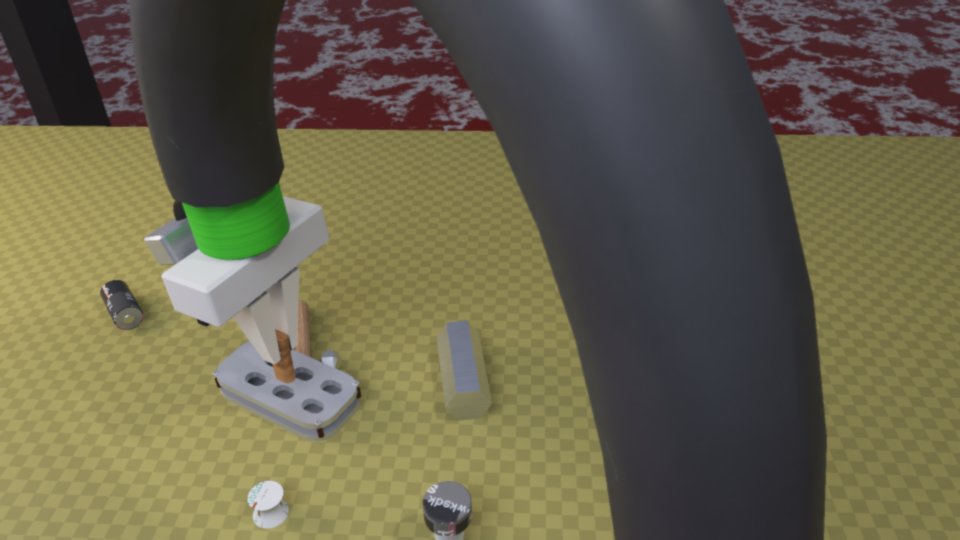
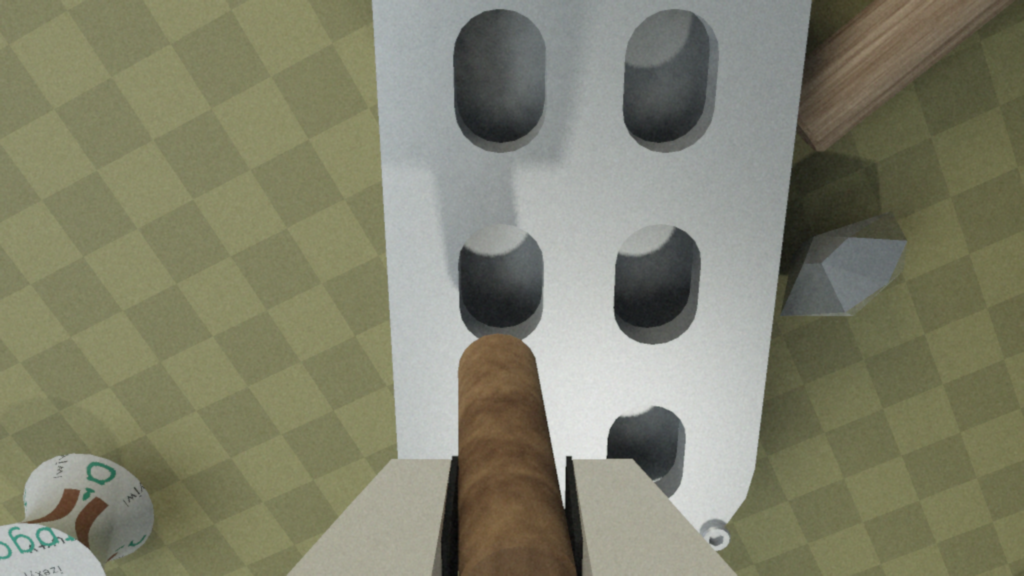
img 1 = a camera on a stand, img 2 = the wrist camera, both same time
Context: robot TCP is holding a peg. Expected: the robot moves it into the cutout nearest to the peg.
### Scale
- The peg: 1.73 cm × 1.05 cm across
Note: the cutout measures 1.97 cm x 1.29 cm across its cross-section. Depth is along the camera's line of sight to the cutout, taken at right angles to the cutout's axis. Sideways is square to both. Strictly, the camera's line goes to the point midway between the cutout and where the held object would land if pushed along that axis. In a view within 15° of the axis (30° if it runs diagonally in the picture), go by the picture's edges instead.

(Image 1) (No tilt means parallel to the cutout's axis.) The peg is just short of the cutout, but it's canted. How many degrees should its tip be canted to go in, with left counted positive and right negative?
-2°
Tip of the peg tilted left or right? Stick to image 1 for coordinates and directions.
Left
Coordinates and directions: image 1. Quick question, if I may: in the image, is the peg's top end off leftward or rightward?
It is off 2° rightward.
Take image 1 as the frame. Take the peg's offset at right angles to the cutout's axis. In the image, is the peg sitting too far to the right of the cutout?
Yes
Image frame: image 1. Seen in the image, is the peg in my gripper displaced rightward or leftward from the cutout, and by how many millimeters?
Rightward, 4.1 mm
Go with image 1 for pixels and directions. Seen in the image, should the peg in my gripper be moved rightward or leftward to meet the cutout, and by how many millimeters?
Leftward, 4.1 mm
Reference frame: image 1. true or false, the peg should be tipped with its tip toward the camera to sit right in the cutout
false
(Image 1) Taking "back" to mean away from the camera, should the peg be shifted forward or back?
back
